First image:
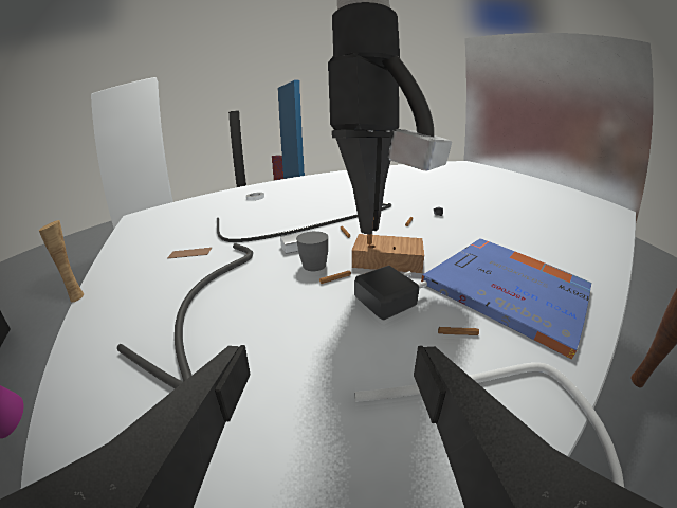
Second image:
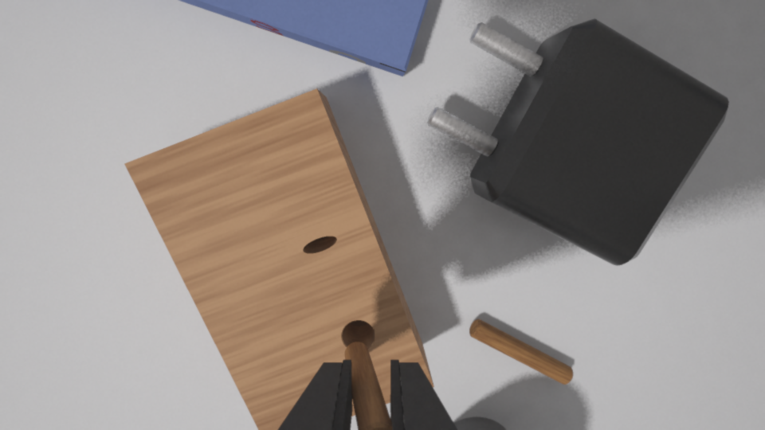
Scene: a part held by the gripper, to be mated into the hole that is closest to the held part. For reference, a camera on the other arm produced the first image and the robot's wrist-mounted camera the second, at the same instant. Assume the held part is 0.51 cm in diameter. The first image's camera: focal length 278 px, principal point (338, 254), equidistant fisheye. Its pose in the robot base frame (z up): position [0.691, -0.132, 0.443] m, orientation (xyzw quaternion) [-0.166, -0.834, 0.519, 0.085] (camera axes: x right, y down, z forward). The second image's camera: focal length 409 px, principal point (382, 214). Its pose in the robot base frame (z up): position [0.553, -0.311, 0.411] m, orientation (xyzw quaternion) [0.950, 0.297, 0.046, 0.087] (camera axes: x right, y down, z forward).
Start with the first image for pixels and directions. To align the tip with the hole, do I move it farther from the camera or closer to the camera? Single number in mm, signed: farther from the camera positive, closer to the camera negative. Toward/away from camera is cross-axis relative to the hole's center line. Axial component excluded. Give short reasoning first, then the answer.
The first image: tip at (369, 243), hole at (371, 246)
The second image: tip at (356, 352), hole at (358, 335)
Let g be the gap along the axis, d the offset away from the first image's camera, and s the offset to the right in the first image
s ≈ -2.2 mm
In the first image it looks 2.6 mm out along the axis: 0.91 g + 0.42 d = 2.6
In the second image it looks -0.3 mm across the axis (right is positive): -0.86 d - 0.5 s = -0.3
Solving: g = 2.1 mm, d = 1.6 mm
Final answer: -1.6

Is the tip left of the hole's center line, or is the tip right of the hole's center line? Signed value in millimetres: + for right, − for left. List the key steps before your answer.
Tip at (369, 243), hole at (371, 246)
Gap along the axis ≈ 2.1 mm
Pushed straight in, it lands at (369, 245)
Its miss has a component of 2.3 px left
Scale that way ≈ 1.03 px/mm
Offset = 2.3 / 1.03 = 2.2 mm
Final answer: -2.2

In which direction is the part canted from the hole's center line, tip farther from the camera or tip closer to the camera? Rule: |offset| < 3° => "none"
Farther
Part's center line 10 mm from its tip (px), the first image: (370, 234)
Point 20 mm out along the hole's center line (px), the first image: (372, 227)
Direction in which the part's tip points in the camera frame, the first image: [0.01, 0.81, 0.59]
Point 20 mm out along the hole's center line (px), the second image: (355, 393)
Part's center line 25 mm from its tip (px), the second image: (373, 420)
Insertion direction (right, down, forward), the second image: [-0.04, -0.19, 0.98]
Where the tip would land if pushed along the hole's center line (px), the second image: (356, 347)

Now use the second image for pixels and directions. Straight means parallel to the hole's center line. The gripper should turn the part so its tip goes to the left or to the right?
So the tip goes to the right.
